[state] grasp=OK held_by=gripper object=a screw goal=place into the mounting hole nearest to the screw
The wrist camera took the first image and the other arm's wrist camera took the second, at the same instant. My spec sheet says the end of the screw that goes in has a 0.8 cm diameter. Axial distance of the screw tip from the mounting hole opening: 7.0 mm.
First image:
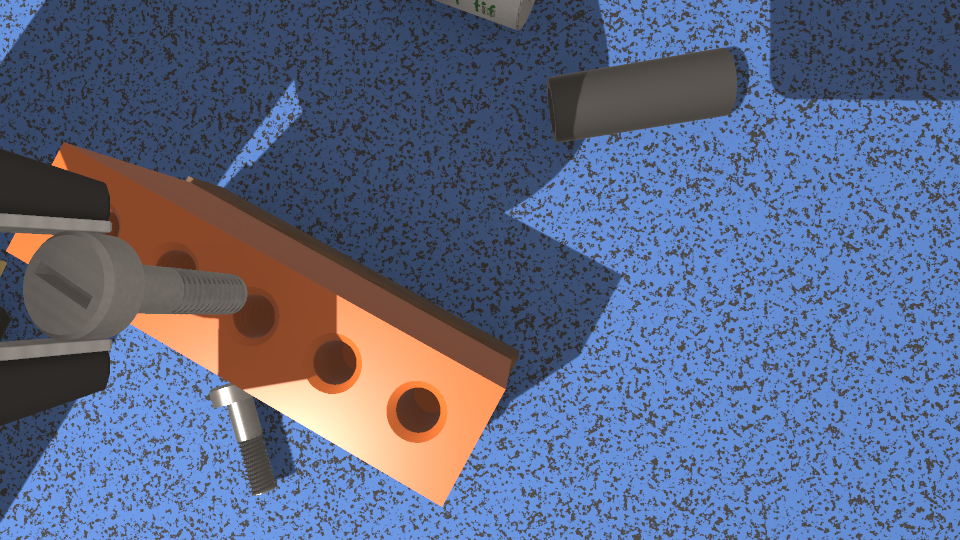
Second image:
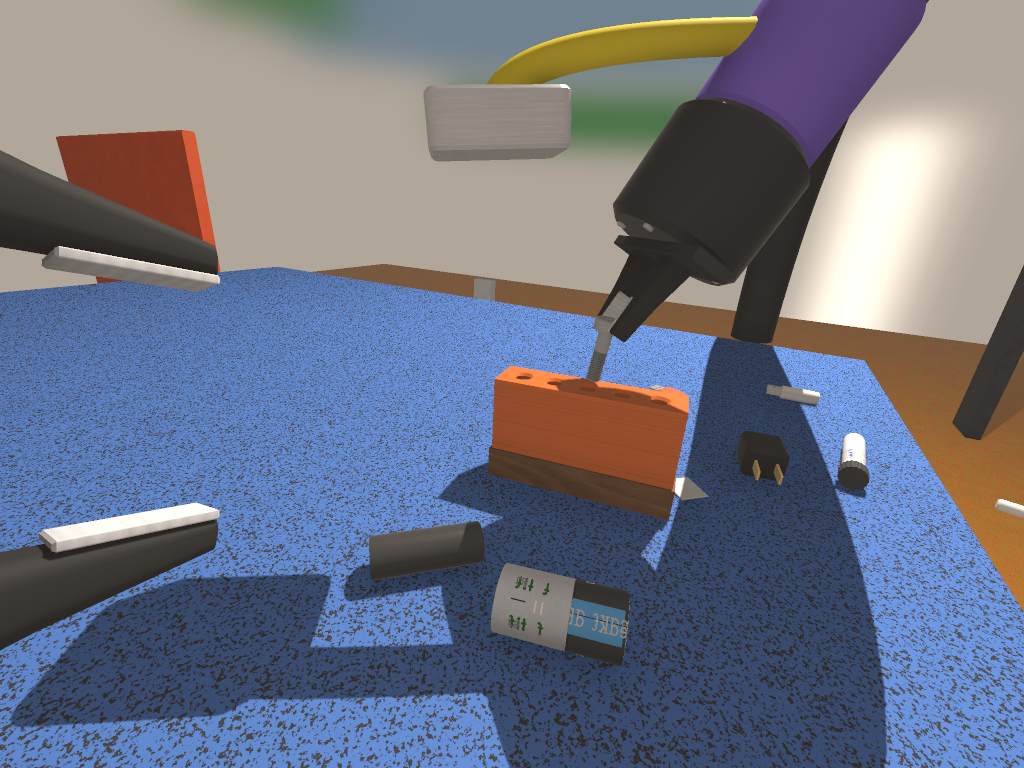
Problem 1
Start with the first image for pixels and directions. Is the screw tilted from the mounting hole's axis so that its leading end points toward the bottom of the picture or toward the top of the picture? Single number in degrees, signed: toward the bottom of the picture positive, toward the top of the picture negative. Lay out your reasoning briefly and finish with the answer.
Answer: Leading end at x=230, y=294
30 mm back along its center line: x=95, y=286
If it were straight, that would be at x=121, y=296
The difference has a component of 11.6 px toward the top of the picture
At about 6.96 px/mm, that's 11.6 / 6.96 = 1.7 mm
Its back end leans asin(1.7 / 30) = 3° that way, so its leading end points toward the bottom of the picture
=> 3

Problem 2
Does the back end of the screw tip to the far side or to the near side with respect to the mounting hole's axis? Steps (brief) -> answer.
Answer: If it were straight, the screw would be seen about 28° from end-on
It's seen about 37° from end-on
Its back end leans 37 - 28 = 9° to the far side, so its leading end points to the near side
=> far side
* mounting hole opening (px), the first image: x=250, y=316
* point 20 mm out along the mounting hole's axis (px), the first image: x=194, y=322
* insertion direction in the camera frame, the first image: [0.08, 0.03, 1.00]
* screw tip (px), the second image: x=592, y=379
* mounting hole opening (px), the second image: x=588, y=387
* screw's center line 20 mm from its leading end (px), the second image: x=602, y=345
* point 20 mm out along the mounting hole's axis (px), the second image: x=591, y=354
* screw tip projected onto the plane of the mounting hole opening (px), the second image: x=591, y=390
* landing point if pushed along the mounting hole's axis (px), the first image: x=248, y=294

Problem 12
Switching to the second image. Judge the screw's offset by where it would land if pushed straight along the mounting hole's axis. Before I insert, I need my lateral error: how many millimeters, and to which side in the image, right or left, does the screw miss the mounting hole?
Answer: 2.0 mm, right

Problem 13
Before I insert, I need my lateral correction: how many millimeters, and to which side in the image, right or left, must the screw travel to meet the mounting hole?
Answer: 2.0 mm, left
